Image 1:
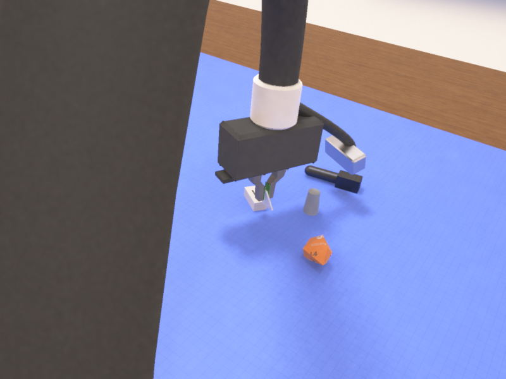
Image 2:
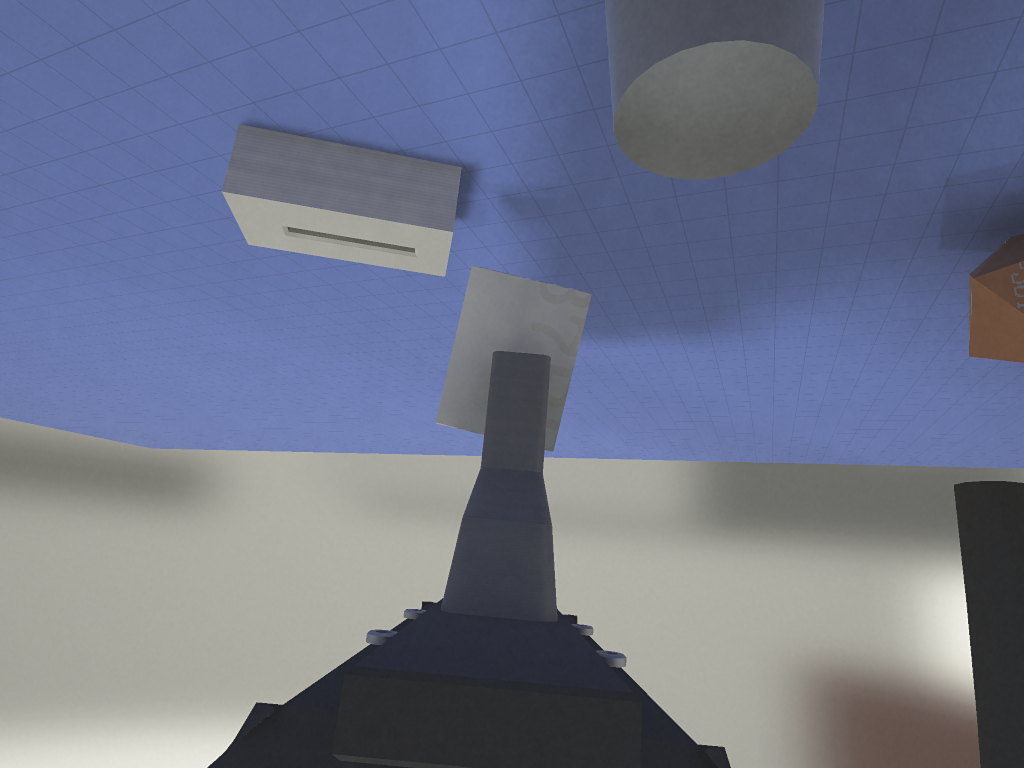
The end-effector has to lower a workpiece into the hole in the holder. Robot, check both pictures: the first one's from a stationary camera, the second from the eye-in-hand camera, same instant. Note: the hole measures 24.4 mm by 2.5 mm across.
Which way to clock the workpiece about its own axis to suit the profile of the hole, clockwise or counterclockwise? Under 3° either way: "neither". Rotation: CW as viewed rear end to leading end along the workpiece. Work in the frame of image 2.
clockwise
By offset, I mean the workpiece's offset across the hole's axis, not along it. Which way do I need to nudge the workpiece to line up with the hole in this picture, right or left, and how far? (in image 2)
Left, 35.5 mm
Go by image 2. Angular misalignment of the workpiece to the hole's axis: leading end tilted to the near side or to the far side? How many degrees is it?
near side, 20°
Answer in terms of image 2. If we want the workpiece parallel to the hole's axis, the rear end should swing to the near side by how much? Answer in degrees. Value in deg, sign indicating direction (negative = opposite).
20
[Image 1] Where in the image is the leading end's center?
[267, 206]
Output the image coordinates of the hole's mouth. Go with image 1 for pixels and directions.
[255, 194]
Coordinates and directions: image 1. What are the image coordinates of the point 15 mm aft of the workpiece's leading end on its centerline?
[265, 197]
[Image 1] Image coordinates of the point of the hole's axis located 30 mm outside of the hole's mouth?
[257, 176]
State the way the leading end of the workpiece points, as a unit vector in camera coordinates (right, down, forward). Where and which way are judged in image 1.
[0.26, 0.79, 0.56]
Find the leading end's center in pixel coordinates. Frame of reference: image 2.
[531, 279]
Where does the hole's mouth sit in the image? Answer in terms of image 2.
[351, 242]
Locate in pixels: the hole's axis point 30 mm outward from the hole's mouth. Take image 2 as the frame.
[325, 390]
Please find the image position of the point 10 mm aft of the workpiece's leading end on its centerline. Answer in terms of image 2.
[520, 329]
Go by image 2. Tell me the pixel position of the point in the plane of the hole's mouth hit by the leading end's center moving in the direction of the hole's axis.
[533, 263]
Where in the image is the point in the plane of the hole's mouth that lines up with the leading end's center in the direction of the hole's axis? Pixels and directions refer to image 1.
[267, 208]
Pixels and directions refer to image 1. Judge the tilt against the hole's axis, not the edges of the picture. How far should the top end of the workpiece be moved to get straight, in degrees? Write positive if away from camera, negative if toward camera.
+4°
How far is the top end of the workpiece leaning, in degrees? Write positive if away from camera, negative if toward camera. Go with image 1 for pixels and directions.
-4°
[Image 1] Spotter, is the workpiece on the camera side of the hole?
Yes
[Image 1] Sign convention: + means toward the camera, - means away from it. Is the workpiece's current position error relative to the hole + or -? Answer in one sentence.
The error is +.
